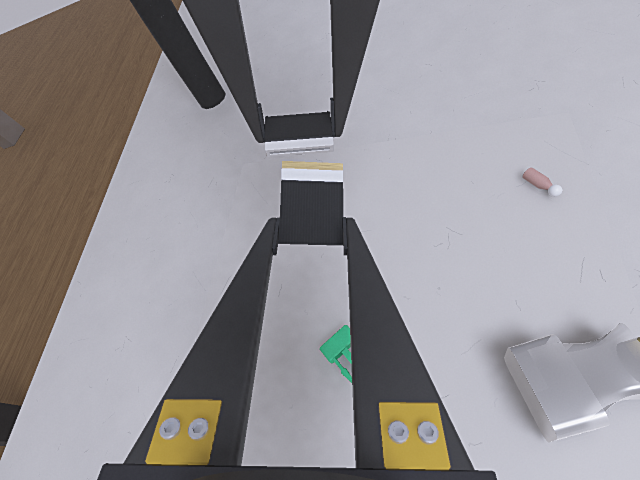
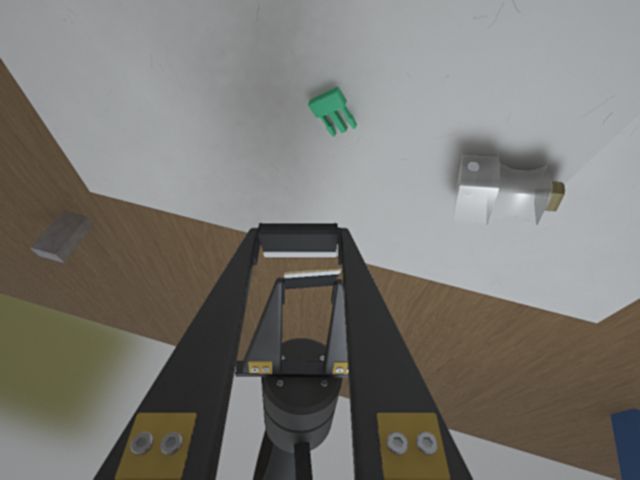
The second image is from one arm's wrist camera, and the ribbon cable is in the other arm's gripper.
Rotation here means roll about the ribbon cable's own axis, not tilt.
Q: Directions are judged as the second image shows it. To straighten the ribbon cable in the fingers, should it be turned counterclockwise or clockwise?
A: clockwise

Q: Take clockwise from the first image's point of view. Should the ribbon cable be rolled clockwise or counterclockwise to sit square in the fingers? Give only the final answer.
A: counterclockwise

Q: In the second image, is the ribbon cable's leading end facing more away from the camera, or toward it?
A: toward

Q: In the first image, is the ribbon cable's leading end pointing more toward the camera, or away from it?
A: away

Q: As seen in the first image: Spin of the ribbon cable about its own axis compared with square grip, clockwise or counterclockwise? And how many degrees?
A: clockwise, 6 deg
